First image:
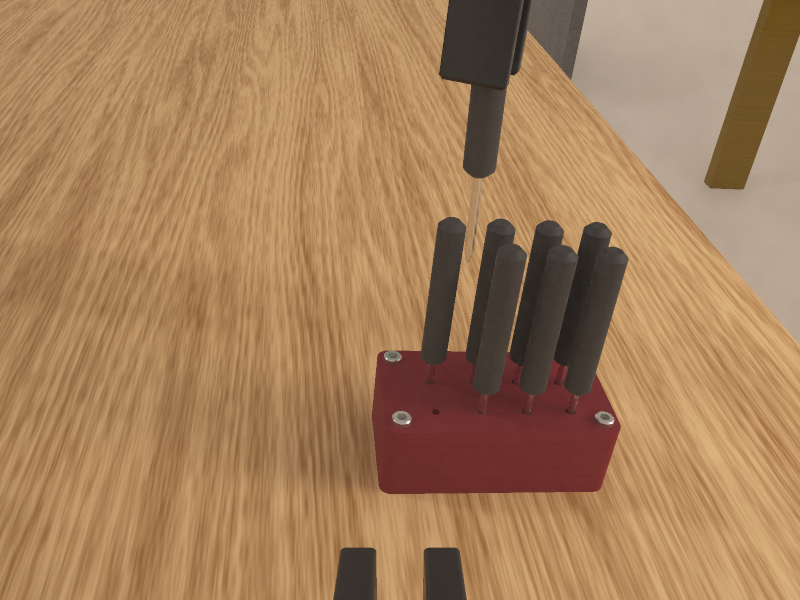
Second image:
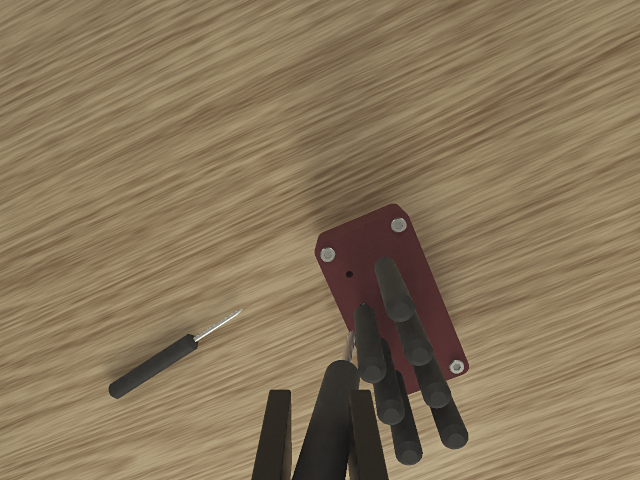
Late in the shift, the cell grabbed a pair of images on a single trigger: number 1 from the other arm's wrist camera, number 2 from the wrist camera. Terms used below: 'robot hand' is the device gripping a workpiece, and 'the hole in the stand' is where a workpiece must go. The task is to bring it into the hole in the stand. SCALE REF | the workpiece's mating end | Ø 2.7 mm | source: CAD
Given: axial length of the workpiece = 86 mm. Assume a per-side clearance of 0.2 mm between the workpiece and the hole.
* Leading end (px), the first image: (467, 263)
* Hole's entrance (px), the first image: (435, 411)
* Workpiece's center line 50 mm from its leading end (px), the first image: (486, 107)
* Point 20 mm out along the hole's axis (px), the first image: (442, 364)
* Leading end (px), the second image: (352, 331)
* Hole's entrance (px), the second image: (349, 274)
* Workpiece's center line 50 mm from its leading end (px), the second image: (334, 413)
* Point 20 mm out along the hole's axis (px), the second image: (350, 287)
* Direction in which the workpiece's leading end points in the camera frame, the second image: [0.15, -0.17, 0.97]
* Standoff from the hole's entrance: 59.3 mm
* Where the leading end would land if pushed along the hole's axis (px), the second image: (349, 280)
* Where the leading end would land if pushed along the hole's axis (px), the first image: (443, 413)
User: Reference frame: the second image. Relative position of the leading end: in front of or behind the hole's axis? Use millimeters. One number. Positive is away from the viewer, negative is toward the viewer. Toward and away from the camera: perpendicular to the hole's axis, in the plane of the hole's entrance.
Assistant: 2.7
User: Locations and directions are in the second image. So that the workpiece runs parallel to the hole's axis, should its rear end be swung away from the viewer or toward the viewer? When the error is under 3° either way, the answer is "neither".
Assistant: neither
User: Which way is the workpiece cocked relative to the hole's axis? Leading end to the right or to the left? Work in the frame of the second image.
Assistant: Right
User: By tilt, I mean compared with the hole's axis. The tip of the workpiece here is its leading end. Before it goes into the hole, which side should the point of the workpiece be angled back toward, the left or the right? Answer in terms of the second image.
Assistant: It should be angled back toward the left.
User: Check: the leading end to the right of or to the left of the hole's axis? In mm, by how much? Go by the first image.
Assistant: Right, 2.7 mm
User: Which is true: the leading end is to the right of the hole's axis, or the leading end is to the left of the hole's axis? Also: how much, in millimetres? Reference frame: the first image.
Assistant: Right, 2.7 mm
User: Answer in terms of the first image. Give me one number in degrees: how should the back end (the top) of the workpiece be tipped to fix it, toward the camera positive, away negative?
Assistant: -6°
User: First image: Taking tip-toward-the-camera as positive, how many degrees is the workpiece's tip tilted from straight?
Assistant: -6 degrees
